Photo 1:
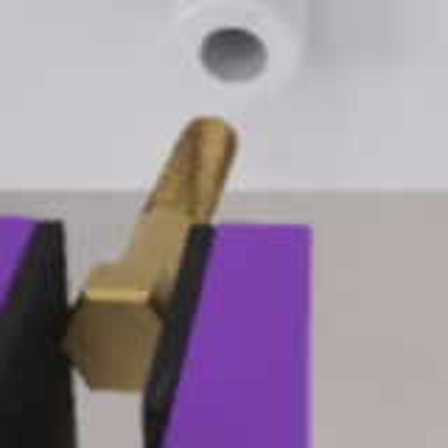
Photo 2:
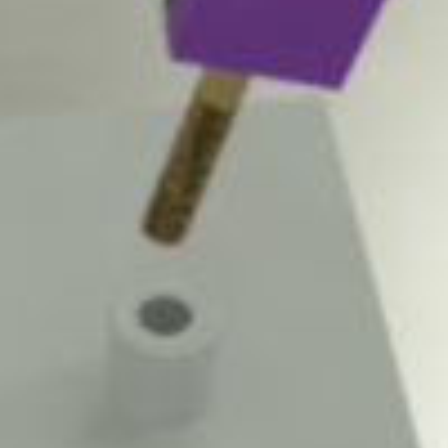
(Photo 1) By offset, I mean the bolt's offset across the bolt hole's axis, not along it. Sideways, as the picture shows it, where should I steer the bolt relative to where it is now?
Further right
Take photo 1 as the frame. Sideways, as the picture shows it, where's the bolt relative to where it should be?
Too far left
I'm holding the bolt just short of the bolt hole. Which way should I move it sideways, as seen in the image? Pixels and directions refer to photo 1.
Right.
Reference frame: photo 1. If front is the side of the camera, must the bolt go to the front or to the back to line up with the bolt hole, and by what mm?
To the front, 0.8 mm.
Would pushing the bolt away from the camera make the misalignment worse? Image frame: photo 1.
Yes
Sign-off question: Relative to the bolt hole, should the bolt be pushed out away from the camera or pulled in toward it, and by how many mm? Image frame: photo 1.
In toward the camera, 0.8 mm
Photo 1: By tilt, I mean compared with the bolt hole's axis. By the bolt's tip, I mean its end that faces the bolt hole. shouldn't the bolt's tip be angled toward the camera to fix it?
yes
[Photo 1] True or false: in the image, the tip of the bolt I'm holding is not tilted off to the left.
True
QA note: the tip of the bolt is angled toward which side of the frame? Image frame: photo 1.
Right
